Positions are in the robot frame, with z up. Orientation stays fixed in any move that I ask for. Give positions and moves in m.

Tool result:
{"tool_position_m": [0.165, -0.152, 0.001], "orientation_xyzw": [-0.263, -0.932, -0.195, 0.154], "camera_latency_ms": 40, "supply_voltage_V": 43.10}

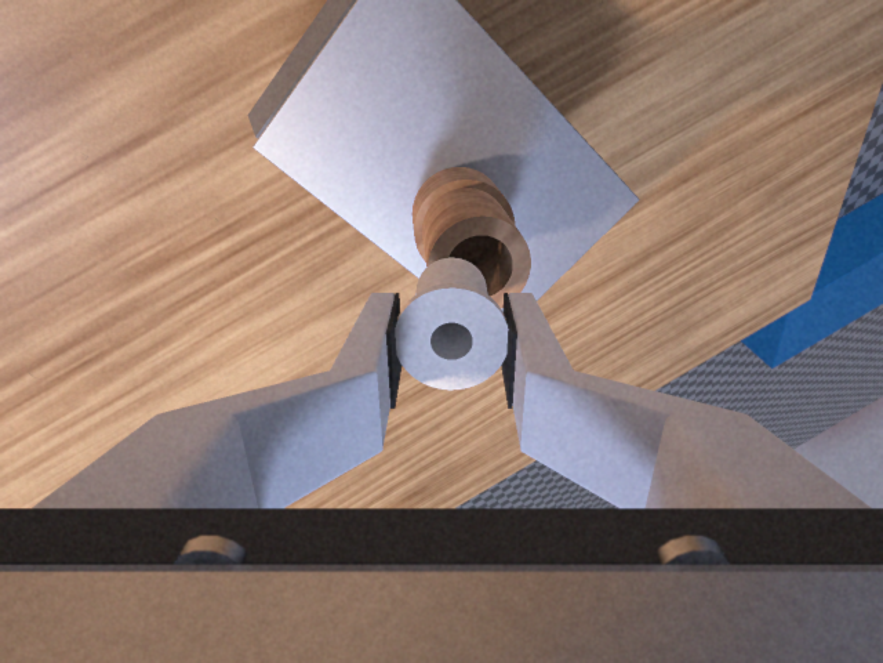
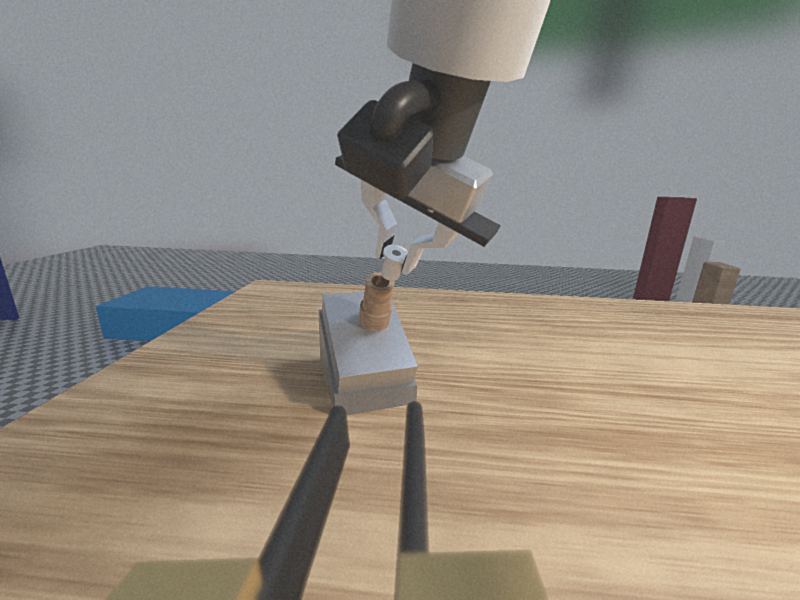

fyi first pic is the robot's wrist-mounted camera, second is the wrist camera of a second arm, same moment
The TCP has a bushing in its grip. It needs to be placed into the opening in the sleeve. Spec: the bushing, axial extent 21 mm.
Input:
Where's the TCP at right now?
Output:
[0.165, -0.152, 0.001]
